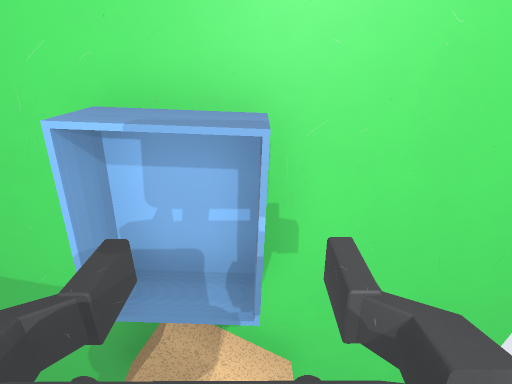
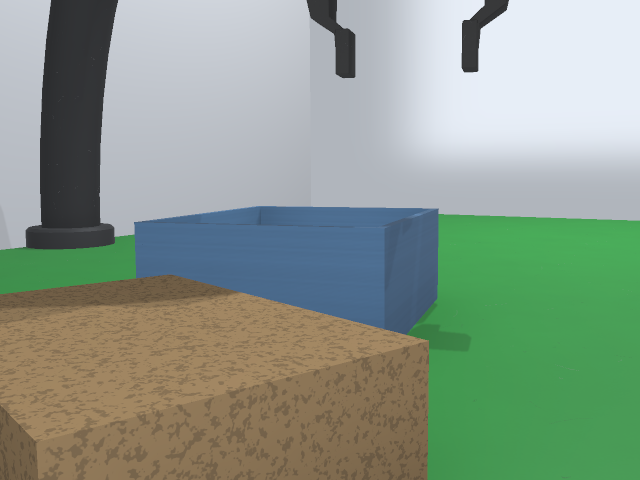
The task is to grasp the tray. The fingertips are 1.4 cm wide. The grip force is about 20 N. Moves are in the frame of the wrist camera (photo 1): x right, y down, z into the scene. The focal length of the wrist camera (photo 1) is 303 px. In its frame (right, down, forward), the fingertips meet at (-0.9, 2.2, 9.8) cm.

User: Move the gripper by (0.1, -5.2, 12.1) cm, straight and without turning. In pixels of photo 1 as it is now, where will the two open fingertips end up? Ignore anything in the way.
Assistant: (202, 151) and (287, 150)

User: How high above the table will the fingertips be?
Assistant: 0.1 cm

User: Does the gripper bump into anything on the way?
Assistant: Yes

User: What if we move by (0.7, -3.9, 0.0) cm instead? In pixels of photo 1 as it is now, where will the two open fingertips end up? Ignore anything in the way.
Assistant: (154, 141) and (345, 139)

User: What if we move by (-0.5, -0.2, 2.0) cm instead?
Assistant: (142, 243) and (301, 242)

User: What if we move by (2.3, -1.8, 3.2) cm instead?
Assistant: (218, 202) and (362, 200)
